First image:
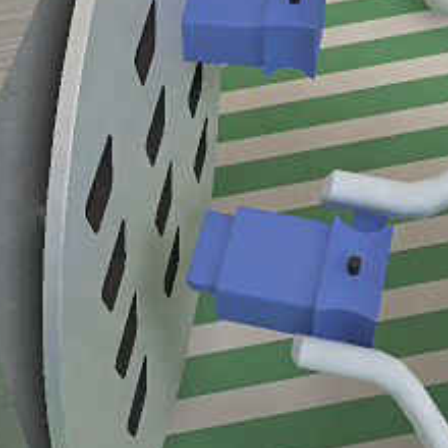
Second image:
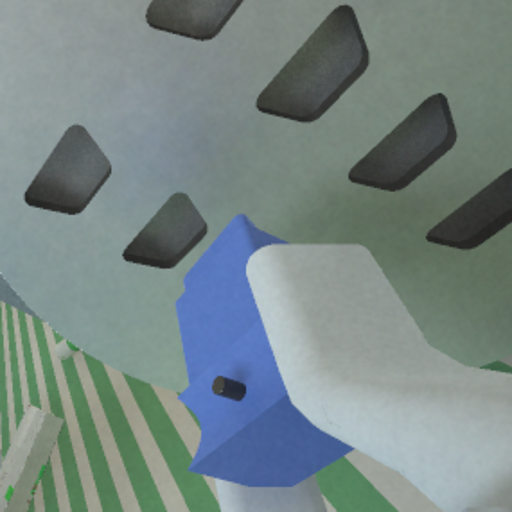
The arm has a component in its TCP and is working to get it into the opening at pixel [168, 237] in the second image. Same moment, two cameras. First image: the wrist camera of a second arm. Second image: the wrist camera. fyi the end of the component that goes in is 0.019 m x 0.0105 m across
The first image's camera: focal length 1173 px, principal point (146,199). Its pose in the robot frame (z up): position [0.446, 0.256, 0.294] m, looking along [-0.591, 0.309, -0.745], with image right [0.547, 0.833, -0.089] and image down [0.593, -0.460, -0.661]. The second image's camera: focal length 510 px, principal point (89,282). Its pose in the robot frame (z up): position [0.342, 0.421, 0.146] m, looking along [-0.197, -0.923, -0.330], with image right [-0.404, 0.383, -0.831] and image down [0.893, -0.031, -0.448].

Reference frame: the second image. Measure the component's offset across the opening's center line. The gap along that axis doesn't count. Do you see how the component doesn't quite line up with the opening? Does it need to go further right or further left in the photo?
It needs to go further left.
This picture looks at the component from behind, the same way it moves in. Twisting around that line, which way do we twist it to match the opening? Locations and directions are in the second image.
Clockwise.
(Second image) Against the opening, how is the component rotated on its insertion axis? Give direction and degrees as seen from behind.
Anticlockwise 7°
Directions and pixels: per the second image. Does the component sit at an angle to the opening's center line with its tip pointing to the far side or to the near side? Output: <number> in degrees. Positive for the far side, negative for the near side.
-5
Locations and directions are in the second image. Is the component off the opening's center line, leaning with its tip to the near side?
Yes
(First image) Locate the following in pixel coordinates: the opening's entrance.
(115,271)
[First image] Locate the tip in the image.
(196,256)
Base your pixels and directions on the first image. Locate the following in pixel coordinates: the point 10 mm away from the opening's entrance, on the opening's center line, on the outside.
(161,276)
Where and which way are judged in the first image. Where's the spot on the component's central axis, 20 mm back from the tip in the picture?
(286,273)
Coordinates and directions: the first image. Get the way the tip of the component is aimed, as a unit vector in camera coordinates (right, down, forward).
[-0.96, -0.18, 0.19]
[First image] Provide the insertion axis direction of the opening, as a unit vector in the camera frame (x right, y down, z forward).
[-0.97, -0.10, 0.21]
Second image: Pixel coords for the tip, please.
(230,256)
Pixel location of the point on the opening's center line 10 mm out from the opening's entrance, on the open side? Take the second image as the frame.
(173,263)
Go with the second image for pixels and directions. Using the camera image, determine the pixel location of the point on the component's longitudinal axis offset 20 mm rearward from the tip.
(254,332)
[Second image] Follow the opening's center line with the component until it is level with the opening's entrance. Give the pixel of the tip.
(216,215)
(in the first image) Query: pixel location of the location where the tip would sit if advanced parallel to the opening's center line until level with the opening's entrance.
(128,248)
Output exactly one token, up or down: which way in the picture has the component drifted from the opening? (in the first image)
up
